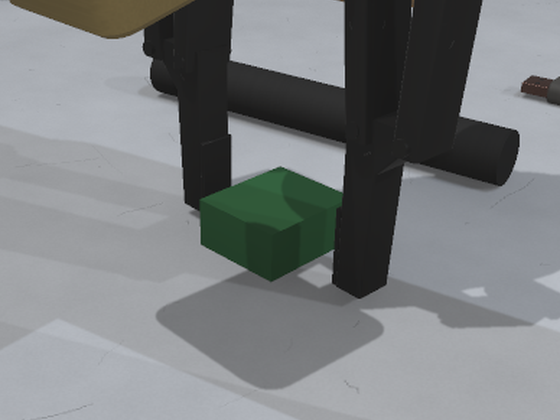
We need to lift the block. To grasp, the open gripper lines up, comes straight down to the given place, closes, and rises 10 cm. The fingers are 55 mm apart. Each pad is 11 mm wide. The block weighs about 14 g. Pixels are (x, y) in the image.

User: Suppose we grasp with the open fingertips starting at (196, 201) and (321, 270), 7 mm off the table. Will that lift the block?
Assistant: Yes
